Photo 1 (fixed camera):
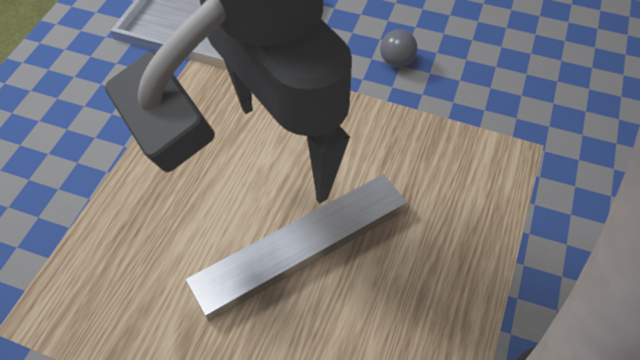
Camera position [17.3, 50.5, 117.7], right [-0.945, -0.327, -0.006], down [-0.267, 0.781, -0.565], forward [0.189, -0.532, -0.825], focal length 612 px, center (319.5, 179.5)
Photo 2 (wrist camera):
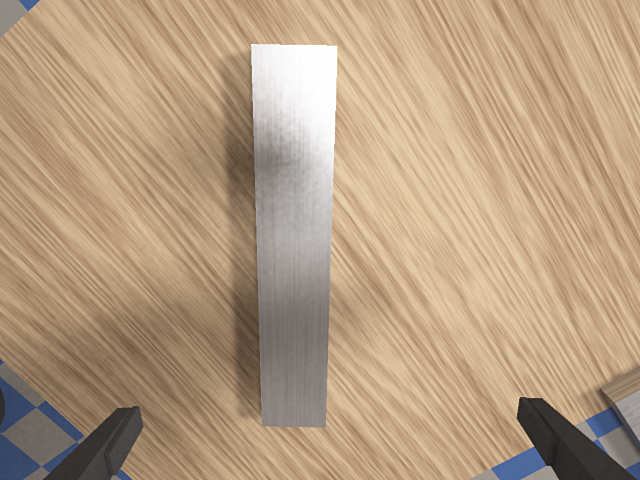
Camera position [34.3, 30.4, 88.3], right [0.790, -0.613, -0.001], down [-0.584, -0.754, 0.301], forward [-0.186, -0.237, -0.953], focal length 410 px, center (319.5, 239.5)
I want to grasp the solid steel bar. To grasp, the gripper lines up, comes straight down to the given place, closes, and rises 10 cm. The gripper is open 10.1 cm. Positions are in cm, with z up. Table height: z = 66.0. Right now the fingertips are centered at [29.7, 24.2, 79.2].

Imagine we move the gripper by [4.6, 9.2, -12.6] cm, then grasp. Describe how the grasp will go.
It swings in the fingers, since they grip too far from its center of mass.
